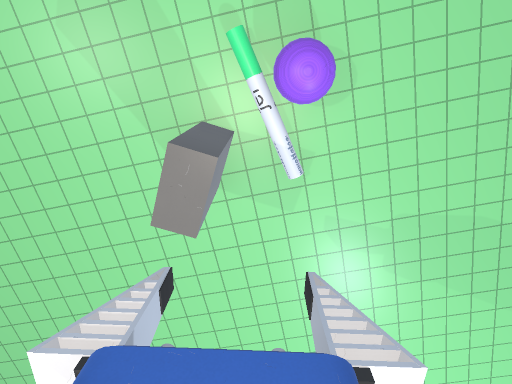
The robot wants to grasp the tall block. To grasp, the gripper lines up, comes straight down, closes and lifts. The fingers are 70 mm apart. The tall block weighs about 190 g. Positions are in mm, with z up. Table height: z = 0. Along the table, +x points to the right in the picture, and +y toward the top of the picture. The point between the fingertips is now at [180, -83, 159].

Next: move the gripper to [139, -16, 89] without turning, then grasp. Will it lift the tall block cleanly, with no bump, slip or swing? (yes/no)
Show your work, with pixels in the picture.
Open fingertips: [133, 130] and [236, 133]
Their height above the table: 89 mm
Way in: clear.
The fingers overlap it by 22 mm from their tips.
They only catch its edge, so the first finger pushes it aside.
Answer: no
